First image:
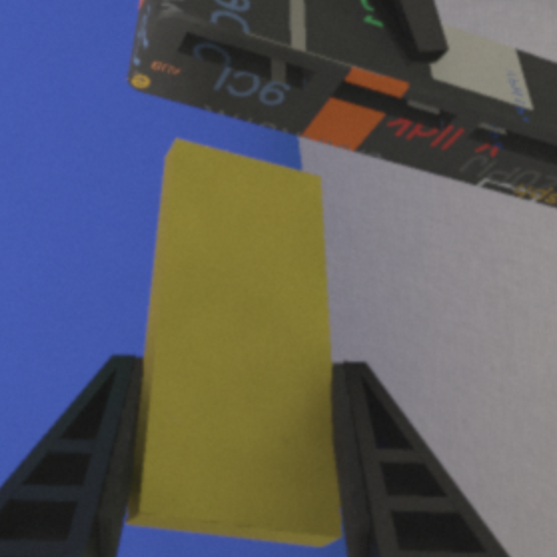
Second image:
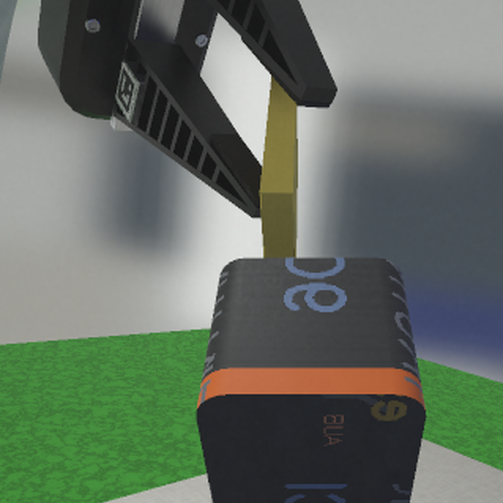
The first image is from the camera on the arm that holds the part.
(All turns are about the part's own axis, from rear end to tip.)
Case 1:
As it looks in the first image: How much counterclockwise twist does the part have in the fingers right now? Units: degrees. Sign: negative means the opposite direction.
-21

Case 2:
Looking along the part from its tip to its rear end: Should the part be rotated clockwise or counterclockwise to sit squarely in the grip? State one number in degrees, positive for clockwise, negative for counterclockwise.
21
